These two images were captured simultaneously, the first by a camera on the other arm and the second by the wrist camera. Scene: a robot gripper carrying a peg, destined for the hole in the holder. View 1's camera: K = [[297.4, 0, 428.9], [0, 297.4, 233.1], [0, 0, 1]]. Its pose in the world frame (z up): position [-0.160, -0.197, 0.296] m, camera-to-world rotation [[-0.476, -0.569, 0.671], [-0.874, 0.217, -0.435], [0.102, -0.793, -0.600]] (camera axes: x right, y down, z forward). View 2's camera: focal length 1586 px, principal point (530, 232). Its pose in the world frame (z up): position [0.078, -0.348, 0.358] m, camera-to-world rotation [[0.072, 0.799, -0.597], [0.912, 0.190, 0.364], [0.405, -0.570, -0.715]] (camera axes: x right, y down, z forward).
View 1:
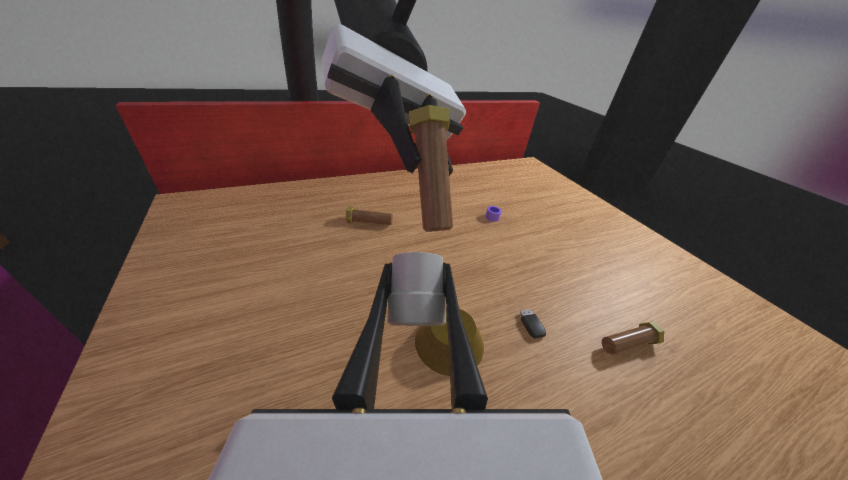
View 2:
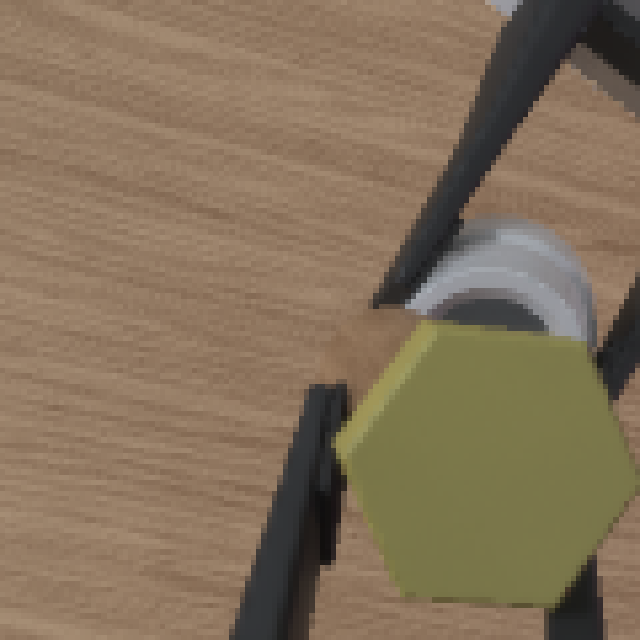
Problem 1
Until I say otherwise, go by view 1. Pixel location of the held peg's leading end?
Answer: (438, 230)

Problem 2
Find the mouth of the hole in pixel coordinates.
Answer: (417, 257)

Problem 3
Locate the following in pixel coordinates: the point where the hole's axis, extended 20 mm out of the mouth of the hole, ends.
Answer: (418, 225)

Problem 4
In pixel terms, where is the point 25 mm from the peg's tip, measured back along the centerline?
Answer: (435, 191)

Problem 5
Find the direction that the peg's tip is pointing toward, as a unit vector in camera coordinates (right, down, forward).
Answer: [0.08, 1.00, -0.02]

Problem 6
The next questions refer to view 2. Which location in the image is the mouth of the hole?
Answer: (489, 368)

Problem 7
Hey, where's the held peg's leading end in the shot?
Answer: (388, 376)

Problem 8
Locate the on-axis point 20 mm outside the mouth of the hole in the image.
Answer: (484, 408)

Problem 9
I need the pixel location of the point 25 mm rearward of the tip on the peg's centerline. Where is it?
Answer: (416, 400)

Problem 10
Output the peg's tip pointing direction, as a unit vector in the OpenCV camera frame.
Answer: [-0.22, -0.02, 0.98]

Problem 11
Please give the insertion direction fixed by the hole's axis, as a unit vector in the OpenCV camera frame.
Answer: [0.01, -0.18, 0.98]

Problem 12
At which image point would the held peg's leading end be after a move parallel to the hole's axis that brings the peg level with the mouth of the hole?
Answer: (401, 343)

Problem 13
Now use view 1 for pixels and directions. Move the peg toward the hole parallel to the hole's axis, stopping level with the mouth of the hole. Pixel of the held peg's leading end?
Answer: (438, 259)

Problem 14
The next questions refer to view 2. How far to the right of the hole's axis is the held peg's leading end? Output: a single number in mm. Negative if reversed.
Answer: -13.5

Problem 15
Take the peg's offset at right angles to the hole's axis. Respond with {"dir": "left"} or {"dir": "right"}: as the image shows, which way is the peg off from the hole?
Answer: {"dir": "left"}

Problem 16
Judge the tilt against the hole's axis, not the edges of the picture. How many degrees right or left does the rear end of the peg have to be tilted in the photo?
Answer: 11° left.

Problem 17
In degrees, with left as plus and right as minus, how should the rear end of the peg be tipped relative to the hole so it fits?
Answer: +11°

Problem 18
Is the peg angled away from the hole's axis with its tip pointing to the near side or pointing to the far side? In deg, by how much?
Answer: 12° to the far side
